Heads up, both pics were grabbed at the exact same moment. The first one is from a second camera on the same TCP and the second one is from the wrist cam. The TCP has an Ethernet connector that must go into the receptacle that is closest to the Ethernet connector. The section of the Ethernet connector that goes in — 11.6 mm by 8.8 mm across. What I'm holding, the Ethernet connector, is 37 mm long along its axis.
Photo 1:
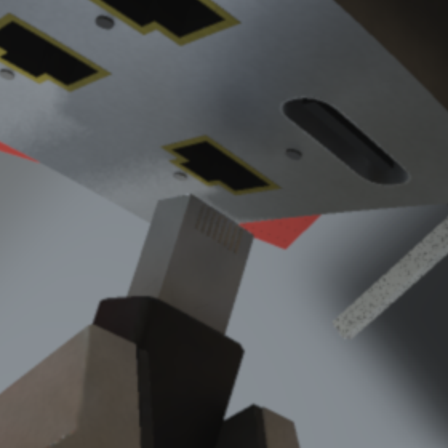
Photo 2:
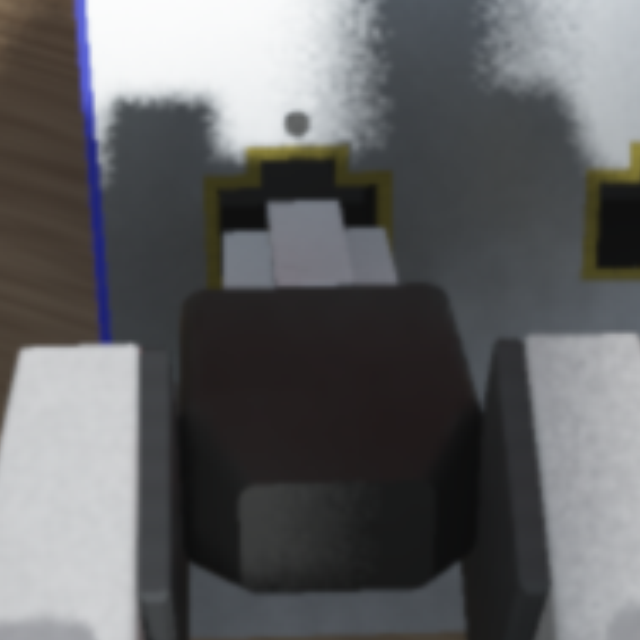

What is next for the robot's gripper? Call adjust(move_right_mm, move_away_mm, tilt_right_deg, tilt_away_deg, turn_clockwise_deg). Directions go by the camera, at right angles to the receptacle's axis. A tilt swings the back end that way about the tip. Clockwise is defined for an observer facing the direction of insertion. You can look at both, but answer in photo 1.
adjust(-0.1, 0.2, 0, 0, 0)
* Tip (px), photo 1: x=207, y=216
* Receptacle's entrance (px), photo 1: x=221, y=166
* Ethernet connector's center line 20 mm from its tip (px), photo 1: x=162, y=358
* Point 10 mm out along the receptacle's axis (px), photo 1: x=201, y=233
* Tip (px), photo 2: x=304, y=271
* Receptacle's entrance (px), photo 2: x=298, y=230
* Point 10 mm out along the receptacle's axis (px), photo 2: x=304, y=282
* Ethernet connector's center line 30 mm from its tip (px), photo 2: x=330, y=477
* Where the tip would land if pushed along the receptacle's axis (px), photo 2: x=299, y=232
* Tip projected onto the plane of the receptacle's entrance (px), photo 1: x=222, y=166
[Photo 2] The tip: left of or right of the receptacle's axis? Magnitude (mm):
0.0 mm
